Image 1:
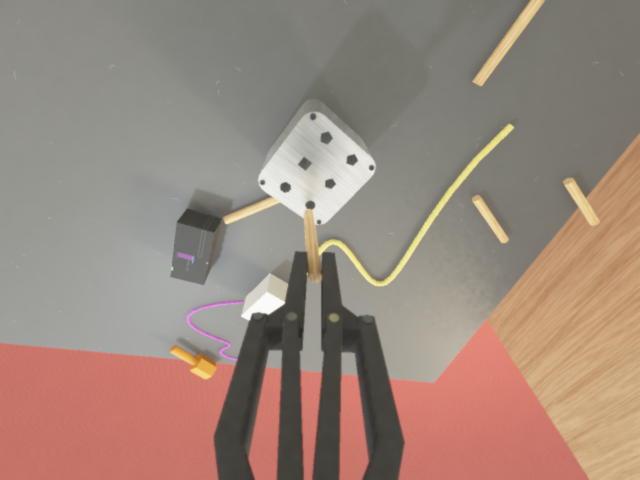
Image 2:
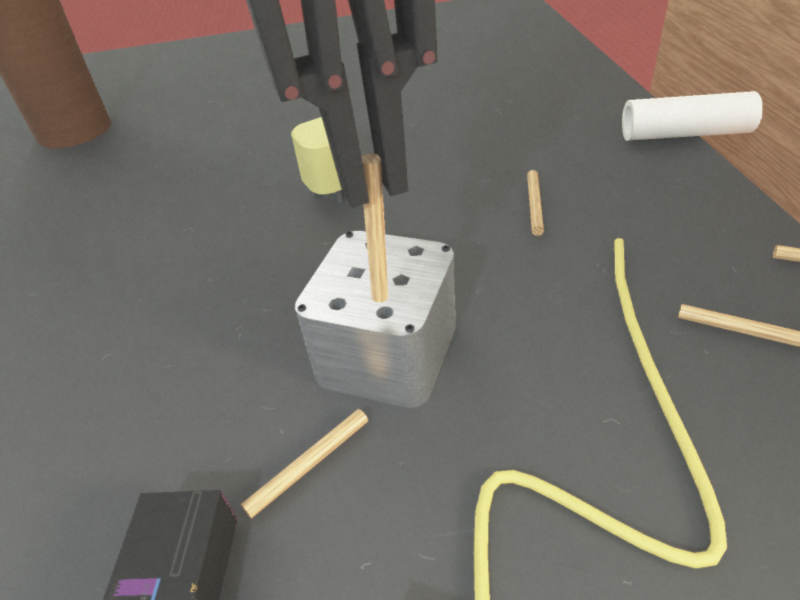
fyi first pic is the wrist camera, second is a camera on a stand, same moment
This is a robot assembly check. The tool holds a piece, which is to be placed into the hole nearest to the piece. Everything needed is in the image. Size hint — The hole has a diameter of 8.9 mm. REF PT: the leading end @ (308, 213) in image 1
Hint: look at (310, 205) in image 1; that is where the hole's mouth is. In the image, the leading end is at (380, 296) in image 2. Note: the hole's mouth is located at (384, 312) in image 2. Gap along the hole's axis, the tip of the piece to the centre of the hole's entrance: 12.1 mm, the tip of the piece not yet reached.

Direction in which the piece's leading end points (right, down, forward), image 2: [0.03, 0.74, 0.68]
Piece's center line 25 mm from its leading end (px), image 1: (310, 231)
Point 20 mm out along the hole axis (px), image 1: (310, 217)
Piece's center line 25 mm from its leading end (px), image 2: (377, 255)
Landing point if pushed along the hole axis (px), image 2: (382, 314)
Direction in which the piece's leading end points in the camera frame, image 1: [-0.07, -0.57, 0.82]
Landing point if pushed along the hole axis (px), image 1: (308, 206)
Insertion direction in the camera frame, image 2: [0.09, 0.73, 0.68]
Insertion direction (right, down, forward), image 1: [-0.02, -0.57, 0.82]
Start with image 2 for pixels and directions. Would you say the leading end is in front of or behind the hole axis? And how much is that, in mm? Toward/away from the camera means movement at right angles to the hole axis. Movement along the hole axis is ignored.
1.2 mm in front
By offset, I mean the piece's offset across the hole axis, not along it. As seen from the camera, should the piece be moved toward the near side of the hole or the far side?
far
